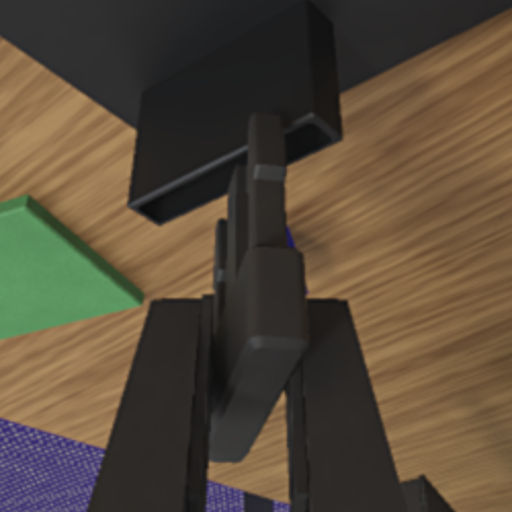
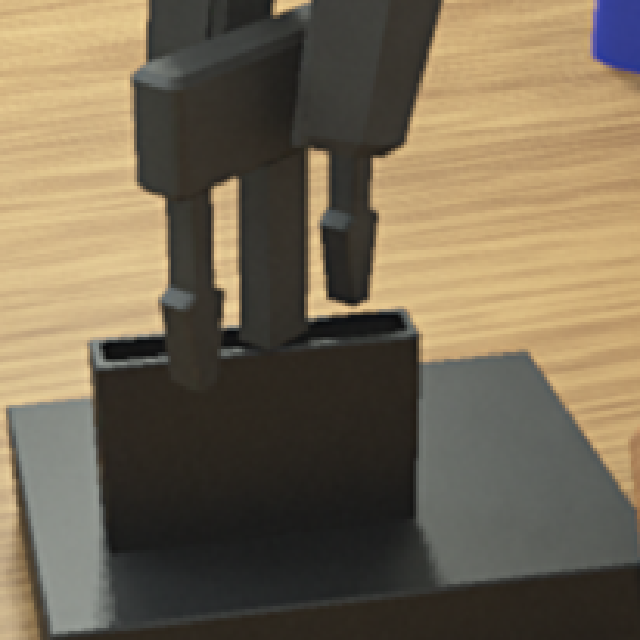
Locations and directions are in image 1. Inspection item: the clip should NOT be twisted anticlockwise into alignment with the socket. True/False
True
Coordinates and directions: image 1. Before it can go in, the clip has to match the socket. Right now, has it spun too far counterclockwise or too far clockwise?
counterclockwise
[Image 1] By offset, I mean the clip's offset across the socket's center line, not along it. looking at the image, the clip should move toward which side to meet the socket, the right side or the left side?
the left side
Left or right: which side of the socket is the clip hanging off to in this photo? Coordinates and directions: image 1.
right
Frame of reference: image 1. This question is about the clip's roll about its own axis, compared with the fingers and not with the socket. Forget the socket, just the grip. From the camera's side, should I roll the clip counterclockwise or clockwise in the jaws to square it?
counterclockwise
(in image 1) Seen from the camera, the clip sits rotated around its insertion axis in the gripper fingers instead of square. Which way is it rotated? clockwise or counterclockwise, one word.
clockwise
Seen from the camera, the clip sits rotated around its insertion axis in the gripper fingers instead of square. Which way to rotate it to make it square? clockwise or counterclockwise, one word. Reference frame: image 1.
counterclockwise
